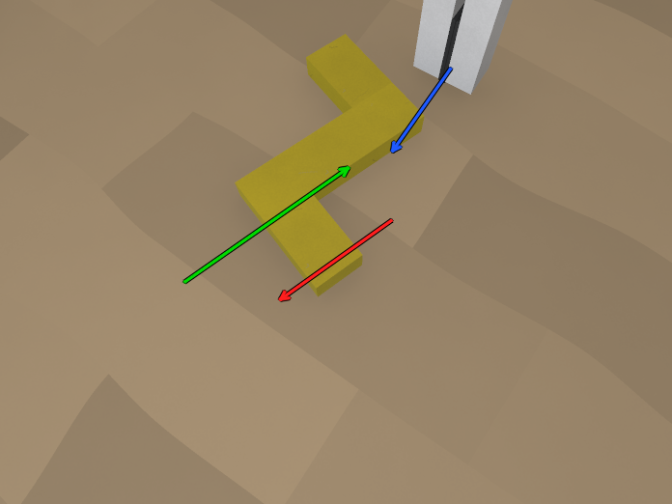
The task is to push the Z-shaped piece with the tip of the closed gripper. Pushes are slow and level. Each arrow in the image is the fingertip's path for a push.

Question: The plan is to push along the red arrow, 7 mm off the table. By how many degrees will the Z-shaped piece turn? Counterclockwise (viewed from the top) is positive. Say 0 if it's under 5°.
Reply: -29
